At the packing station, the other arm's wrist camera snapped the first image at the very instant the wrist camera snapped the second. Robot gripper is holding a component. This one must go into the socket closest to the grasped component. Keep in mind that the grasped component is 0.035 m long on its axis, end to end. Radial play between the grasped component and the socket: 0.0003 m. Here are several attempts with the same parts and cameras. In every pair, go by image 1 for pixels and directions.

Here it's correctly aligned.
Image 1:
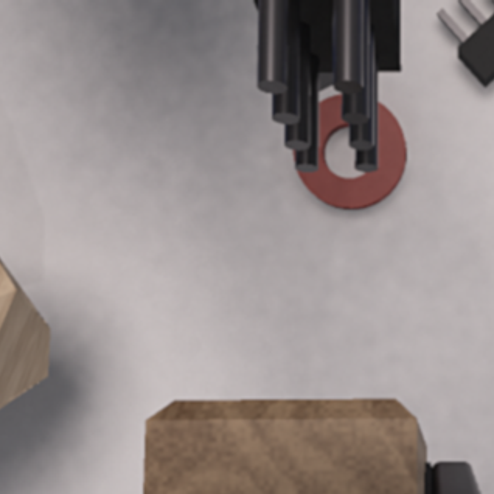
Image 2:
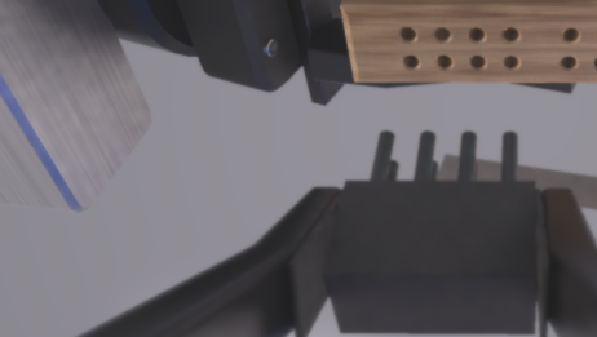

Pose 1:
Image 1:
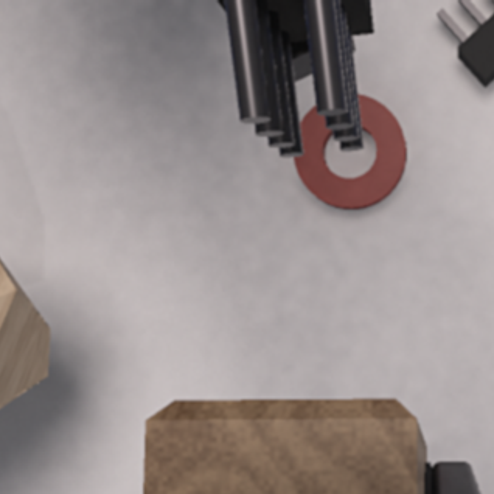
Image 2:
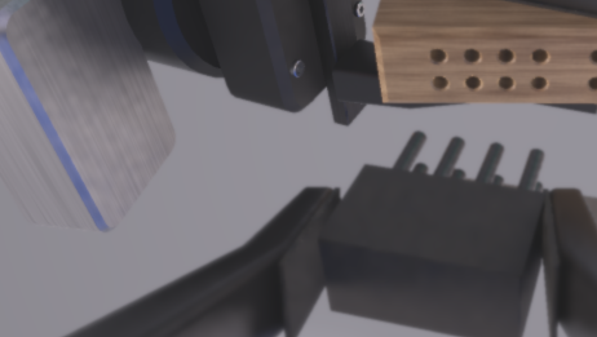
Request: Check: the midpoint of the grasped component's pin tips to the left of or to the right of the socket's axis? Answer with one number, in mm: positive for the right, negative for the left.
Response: -2
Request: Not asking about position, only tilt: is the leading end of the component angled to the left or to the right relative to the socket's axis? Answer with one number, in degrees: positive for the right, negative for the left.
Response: 7
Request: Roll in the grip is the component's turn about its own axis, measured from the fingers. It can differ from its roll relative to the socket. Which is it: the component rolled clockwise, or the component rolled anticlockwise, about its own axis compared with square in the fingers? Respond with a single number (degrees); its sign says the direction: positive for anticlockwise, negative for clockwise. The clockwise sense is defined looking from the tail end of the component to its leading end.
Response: -1
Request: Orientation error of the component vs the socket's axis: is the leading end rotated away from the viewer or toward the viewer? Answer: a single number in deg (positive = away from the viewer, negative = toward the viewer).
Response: 12
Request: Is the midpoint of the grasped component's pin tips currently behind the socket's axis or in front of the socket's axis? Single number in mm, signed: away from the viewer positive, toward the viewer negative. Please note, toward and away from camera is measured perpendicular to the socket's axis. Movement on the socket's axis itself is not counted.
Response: -1
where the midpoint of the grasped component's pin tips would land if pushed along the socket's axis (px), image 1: (306, 416)
